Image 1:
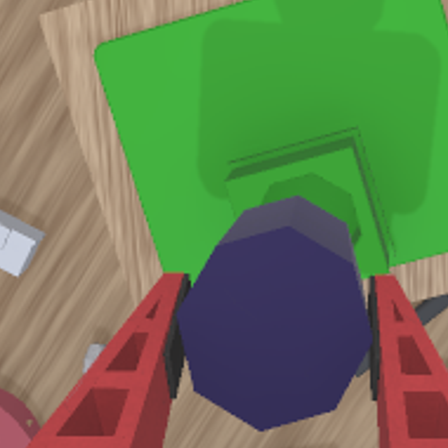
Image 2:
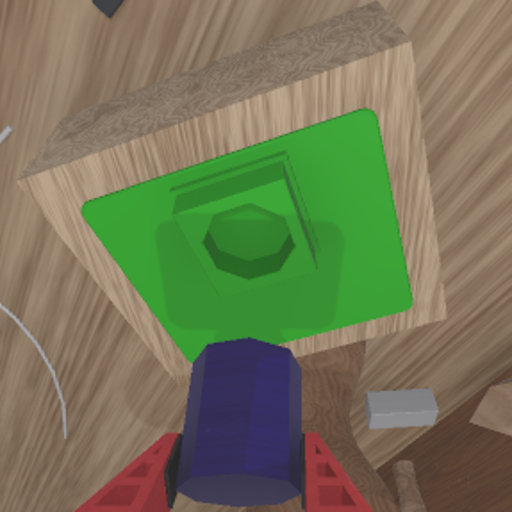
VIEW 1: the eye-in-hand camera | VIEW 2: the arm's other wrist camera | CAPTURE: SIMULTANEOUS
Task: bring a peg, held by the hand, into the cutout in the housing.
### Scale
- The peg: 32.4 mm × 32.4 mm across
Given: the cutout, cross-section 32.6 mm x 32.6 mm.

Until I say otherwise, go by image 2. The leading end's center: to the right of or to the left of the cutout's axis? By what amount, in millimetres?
0 mm

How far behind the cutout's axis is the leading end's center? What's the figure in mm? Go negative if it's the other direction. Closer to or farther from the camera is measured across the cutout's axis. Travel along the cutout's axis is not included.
11

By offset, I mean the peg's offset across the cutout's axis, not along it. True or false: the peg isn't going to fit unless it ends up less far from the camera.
True

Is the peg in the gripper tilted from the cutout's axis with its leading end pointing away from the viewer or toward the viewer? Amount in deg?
12 degrees toward

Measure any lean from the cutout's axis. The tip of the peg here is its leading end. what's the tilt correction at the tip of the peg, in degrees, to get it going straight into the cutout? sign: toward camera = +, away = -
-12°
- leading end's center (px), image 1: [288, 269]
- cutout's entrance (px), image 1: [306, 227]
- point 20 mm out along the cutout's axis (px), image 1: [299, 255]
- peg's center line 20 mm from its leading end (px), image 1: [282, 294]
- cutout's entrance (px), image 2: [249, 245]
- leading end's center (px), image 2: [247, 366]
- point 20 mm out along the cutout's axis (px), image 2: [248, 277]
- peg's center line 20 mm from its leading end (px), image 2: [243, 424]
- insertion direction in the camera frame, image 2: [-0.06, -0.69, 0.72]
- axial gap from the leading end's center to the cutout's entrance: 52 mm
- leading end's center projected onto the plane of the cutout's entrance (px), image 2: [249, 267]
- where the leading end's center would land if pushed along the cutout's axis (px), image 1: [309, 194]

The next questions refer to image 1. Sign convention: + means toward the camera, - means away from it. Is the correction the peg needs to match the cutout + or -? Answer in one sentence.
The correction is -.

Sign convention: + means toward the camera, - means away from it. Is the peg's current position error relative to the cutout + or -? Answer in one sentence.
The error is +.
